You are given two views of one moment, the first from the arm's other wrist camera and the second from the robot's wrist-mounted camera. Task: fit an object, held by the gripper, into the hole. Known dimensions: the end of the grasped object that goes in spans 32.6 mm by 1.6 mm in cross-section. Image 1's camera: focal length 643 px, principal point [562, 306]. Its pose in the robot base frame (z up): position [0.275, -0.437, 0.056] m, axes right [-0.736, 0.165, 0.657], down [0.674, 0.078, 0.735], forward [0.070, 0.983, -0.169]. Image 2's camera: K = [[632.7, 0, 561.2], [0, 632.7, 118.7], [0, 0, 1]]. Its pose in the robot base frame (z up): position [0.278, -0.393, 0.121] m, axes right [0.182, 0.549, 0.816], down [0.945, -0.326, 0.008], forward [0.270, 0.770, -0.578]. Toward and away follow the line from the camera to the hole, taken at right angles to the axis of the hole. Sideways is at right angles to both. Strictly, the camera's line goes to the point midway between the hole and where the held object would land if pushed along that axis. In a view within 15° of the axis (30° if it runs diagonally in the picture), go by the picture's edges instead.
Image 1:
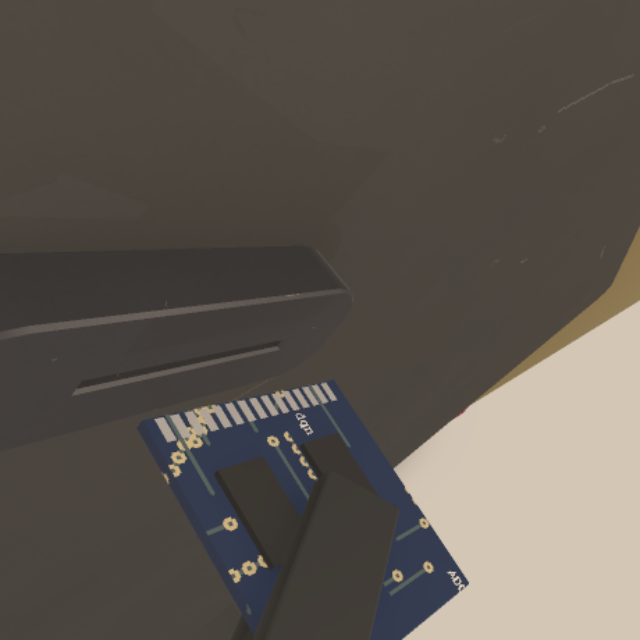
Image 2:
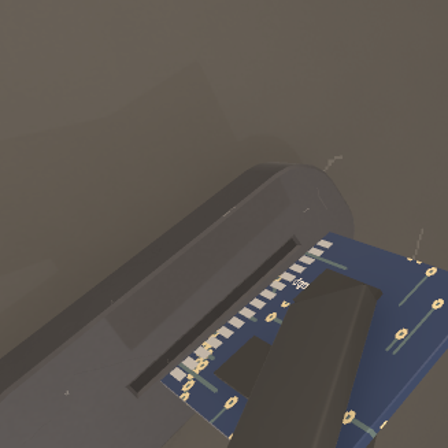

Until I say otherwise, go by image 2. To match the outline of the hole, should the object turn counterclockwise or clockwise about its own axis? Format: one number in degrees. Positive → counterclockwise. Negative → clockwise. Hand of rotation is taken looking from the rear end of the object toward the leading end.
0

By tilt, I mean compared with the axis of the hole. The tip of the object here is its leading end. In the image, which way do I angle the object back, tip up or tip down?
Tip down

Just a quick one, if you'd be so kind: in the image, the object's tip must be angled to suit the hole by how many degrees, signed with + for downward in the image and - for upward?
+5°
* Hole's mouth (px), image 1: [197, 362]
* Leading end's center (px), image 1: [249, 399]
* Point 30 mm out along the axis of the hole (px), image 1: [317, 522]
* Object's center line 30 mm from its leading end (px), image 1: [358, 572]
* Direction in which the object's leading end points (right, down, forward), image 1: [-0.61, -0.76, 0.23]
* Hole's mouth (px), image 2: [223, 308]
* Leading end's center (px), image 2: [255, 302]
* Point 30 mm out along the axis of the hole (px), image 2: [328, 345]
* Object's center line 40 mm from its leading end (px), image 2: [410, 382]
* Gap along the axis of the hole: 9.2 mm
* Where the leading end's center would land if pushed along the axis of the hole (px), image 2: [226, 292]
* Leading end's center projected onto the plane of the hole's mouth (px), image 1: [214, 352]

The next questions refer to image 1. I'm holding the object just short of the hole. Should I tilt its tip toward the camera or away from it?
Toward the camera.
